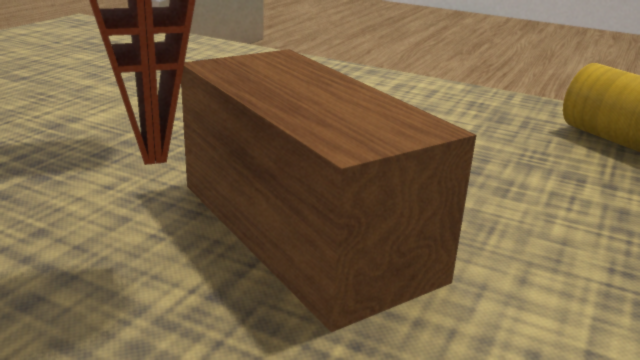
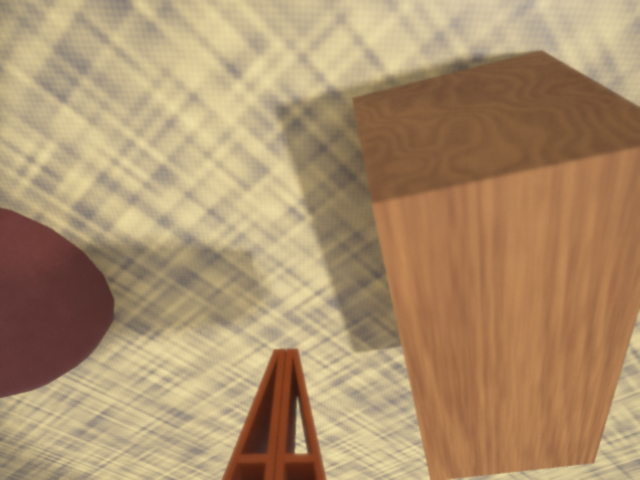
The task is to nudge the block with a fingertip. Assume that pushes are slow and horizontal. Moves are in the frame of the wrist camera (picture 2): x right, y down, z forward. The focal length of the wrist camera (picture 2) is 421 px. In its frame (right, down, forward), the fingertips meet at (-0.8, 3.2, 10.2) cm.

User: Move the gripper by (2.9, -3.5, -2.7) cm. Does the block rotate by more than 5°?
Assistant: Yes.

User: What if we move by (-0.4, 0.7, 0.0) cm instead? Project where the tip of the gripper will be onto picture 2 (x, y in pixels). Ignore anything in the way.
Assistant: (270, 401)

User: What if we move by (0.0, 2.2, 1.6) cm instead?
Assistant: (292, 430)

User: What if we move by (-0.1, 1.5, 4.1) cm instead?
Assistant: (295, 378)
